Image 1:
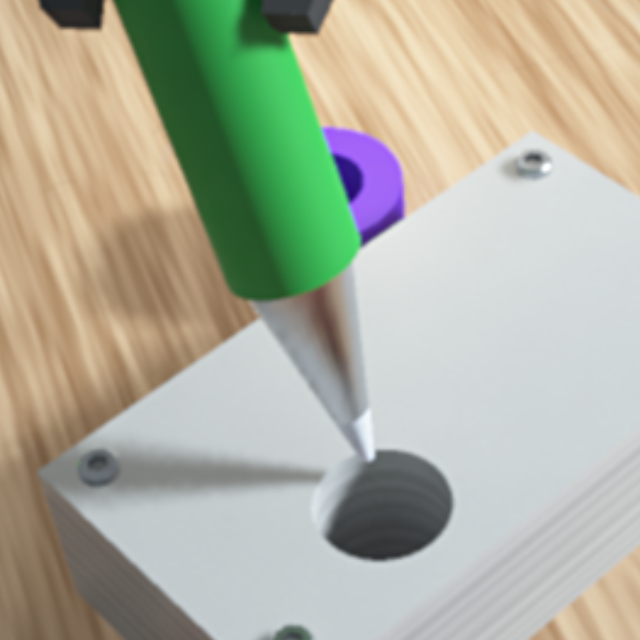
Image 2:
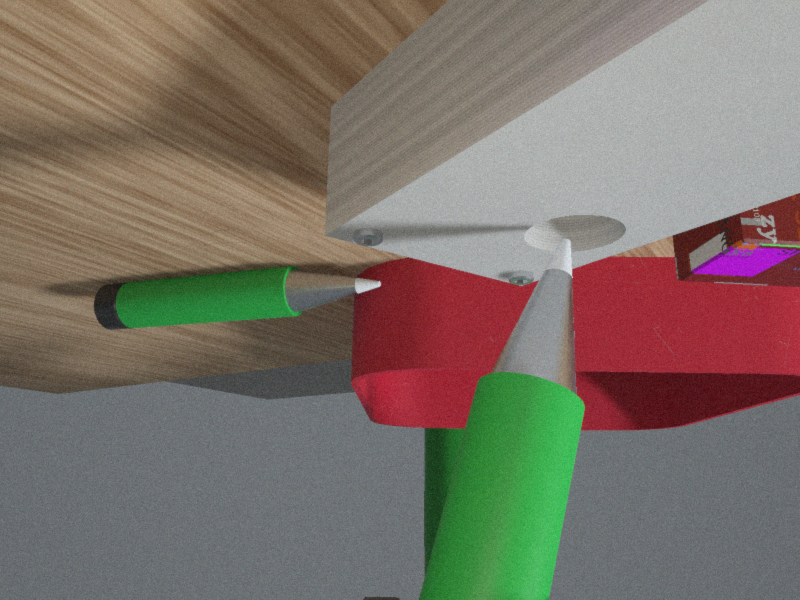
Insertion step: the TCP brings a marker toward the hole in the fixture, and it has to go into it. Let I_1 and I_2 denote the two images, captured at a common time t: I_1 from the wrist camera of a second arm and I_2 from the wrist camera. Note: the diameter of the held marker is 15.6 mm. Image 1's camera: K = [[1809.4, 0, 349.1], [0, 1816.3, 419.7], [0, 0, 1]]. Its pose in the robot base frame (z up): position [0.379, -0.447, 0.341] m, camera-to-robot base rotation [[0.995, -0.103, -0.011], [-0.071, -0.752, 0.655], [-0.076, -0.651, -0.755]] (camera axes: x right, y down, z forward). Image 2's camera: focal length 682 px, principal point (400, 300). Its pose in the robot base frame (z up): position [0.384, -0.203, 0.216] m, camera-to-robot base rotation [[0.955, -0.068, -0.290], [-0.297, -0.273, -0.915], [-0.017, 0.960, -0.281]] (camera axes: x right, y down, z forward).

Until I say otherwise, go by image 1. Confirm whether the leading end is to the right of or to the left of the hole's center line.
left
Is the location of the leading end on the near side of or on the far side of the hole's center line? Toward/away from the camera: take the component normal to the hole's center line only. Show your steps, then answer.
Image 1: leading end at (367, 458), hole at (382, 503)
Image 2: leading end at (565, 241), hole at (574, 234)
Let g be the gap along the axis, d the offset away from image 1's camera, and s the offset to the right in image 1
s ≈ -1.2 mm
In image 1 it looks 5.6 mm out along the axis: 0.62 g + 0.79 d = 5.6
In image 2 it looks 1.0 mm out along the axis: 0.93 g - 0.36 d - 0.02 s = 1.0
Solving: g = 2.9 mm, d = 4.8 mm
Answer: far side
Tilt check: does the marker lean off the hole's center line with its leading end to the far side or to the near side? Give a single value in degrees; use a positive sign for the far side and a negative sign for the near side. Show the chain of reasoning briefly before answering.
If it were straight, the marker would be seen about 40° from end-on
It's seen about 56° from end-on
Its back end leans 56 - 40 = 16° to the far side, so its leading end points to the near side
Answer: -16
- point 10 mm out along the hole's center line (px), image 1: (377, 449)
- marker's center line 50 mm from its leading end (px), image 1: (225, 82)
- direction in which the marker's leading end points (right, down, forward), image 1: [0.30, 0.79, 0.54]
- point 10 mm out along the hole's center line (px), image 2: (577, 290)
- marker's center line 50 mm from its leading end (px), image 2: (494, 551)
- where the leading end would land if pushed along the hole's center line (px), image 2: (564, 224)
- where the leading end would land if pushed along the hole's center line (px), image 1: (369, 473)
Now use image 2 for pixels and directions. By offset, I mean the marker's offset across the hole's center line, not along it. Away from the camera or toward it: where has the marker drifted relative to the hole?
Toward it
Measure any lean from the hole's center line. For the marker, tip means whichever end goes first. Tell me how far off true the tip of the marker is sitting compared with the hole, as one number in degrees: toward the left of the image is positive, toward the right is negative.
-13°
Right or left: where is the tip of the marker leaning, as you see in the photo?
right
